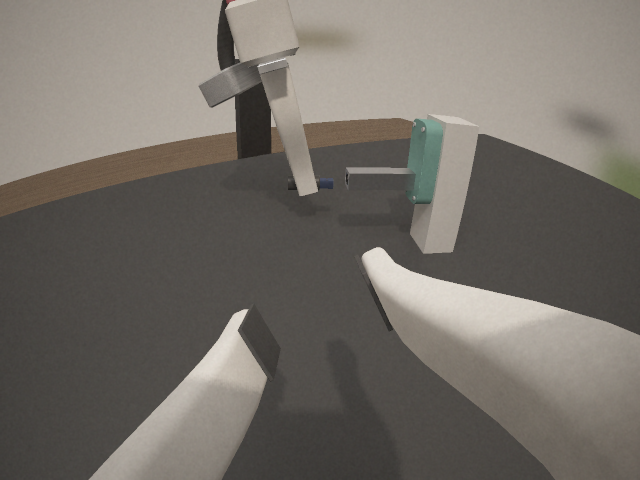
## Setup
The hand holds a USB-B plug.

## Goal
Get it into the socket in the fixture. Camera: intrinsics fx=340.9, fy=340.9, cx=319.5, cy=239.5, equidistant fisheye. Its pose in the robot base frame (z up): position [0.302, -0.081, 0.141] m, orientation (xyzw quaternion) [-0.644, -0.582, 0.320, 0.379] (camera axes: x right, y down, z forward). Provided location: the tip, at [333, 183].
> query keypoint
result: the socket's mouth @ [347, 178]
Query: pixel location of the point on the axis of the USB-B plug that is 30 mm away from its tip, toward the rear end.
[299, 182]

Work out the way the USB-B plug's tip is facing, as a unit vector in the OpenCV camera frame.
[1.00, 0.01, 0.02]

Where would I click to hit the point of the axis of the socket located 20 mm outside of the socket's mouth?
[321, 178]

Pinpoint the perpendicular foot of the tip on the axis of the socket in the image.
[342, 178]

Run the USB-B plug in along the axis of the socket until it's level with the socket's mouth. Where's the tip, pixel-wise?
[337, 183]

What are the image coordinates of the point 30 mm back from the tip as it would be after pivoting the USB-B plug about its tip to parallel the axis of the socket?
[299, 183]

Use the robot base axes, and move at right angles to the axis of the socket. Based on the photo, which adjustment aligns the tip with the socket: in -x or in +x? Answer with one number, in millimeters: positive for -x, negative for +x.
-40

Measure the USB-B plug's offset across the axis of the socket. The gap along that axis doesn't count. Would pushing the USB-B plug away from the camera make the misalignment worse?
Yes

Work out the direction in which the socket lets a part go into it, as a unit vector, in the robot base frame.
[0.00, 1.00, 0.00]

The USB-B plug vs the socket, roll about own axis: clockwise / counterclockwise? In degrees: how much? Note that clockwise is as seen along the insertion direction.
Hard to tell from this view: somewhere between 21 degrees clockwise and 31 degrees counterclockwise. A closer look or another angle would help.

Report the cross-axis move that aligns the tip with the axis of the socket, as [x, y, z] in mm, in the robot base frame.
[40.4, 0.0, 19.3]

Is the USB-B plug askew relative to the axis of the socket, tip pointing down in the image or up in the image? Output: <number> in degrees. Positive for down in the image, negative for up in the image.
2

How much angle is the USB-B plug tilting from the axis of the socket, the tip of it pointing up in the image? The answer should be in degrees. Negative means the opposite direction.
-2

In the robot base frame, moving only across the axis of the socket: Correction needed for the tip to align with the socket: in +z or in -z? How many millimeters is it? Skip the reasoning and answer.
+z, 19 mm
